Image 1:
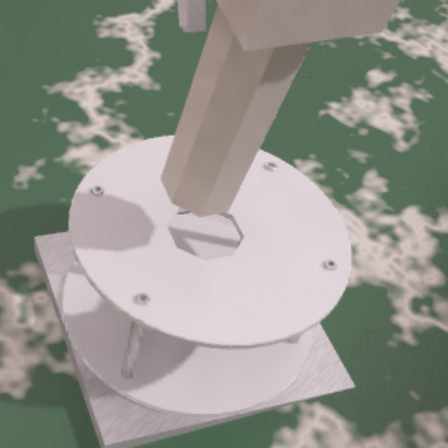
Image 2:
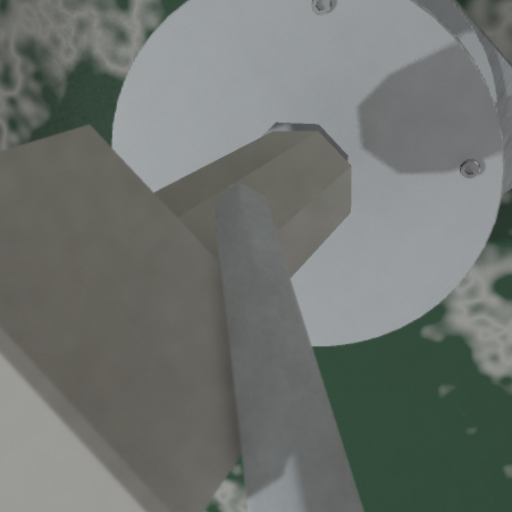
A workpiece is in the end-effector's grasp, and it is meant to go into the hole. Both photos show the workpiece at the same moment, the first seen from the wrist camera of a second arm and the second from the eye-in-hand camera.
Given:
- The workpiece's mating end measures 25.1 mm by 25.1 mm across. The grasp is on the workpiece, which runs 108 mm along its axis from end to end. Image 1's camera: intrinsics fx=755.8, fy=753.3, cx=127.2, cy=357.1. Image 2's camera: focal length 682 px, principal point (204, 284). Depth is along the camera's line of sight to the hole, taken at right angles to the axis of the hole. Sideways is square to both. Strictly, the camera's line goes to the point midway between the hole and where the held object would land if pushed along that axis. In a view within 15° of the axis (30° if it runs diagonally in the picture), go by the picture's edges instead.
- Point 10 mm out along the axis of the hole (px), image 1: (211, 211)
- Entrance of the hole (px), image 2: (296, 172)
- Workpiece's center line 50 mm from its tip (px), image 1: (247, 68)
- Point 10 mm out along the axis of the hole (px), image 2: (288, 186)
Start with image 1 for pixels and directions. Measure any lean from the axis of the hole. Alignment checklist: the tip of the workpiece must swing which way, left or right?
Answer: right
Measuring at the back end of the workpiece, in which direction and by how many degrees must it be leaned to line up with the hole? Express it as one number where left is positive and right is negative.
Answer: +5.4°
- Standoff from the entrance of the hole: 24 mm
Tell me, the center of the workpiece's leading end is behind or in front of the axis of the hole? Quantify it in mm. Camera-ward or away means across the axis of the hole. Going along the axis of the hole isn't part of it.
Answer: In front, 4 mm
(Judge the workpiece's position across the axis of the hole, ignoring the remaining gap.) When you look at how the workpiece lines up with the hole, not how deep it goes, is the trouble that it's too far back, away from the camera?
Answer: No
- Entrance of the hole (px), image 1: (205, 231)
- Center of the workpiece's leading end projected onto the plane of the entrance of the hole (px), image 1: (186, 235)
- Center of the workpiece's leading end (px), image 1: (200, 184)
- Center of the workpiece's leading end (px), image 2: (296, 186)
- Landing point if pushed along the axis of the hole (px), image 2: (316, 153)
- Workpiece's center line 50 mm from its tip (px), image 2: (200, 261)
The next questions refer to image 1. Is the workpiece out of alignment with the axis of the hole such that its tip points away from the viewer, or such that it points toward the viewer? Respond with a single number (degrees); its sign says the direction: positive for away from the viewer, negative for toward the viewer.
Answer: 7.2
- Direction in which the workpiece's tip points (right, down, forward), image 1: [-0.18, 0.43, 0.88]
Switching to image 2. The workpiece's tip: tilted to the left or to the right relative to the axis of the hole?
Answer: Right
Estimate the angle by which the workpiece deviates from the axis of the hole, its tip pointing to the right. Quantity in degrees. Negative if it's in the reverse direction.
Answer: 8.8
